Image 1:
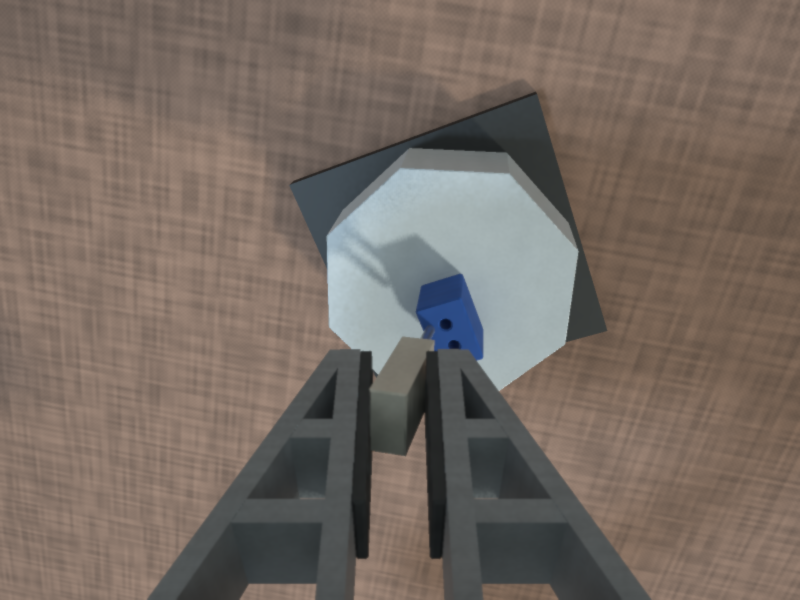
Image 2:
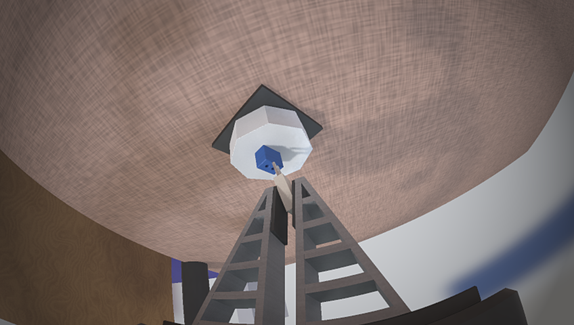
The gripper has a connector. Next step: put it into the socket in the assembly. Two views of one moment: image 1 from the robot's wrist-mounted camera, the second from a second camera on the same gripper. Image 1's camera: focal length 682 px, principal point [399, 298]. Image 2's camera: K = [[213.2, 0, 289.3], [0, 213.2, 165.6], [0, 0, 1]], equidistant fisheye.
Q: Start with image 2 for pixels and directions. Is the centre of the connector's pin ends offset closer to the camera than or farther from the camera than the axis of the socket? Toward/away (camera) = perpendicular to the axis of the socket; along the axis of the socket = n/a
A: Closer
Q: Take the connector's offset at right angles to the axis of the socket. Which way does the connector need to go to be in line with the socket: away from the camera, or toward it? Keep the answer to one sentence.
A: It needs to go away from the camera.
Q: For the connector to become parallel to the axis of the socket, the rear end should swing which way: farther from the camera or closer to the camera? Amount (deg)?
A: Closer, 2°
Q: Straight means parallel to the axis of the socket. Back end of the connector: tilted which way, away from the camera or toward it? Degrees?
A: Away from the camera, 2°
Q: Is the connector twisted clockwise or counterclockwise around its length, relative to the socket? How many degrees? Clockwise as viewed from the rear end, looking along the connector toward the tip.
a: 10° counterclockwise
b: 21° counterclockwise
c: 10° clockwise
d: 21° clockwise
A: d
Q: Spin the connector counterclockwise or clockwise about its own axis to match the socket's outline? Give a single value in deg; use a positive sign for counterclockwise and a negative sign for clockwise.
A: 21
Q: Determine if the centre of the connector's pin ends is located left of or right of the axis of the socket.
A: Right
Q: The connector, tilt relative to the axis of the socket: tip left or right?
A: Left
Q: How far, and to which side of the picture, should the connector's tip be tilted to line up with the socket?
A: 9° to the right
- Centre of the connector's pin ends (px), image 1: [429, 341]
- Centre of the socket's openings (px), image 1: [449, 335]
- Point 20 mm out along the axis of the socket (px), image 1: [444, 388]
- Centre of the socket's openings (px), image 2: [270, 167]
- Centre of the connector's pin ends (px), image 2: [275, 164]
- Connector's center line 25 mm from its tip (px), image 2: [289, 198]
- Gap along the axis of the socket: 0.5 mm
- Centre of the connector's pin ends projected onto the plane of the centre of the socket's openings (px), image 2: [275, 164]
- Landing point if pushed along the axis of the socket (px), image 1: [429, 340]
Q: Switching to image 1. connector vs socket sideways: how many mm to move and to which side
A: 3.8 mm, right
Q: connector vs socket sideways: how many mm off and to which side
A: 3.8 mm, left
